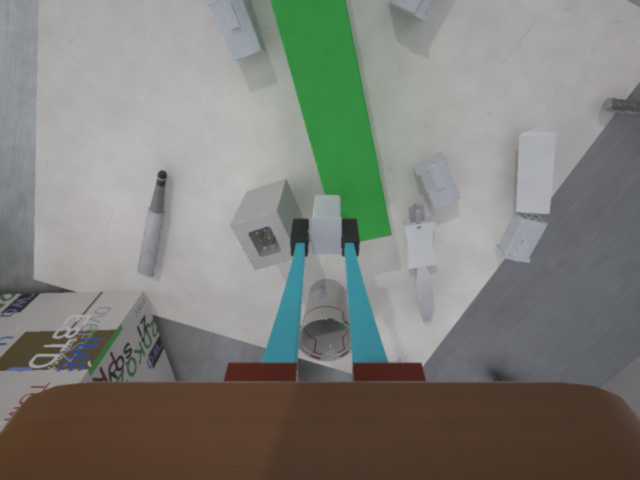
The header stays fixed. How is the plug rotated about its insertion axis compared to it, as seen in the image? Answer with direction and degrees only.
clockwise 20 degrees
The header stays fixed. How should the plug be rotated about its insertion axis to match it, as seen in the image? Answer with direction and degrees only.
counterclockwise 20 degrees
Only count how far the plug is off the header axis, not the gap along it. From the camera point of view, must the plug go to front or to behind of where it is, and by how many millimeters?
To behind, 22.4 mm
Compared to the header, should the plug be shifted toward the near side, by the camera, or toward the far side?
Toward the far side, 22.4 mm.
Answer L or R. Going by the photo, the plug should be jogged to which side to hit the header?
L
